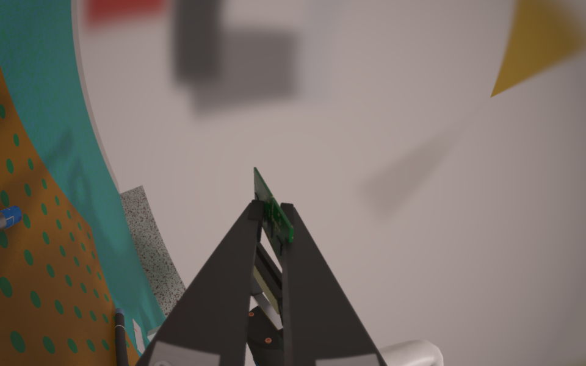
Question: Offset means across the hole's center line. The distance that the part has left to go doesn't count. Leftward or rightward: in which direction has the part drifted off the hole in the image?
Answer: Rightward

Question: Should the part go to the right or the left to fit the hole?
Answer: It should go to the left.

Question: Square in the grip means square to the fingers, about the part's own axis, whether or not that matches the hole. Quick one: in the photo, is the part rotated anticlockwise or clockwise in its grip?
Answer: It's rotated anticlockwise in its grip.

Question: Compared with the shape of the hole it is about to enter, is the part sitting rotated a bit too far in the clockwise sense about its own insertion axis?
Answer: Yes

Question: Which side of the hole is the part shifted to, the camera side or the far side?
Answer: The camera side, 5.2 mm.
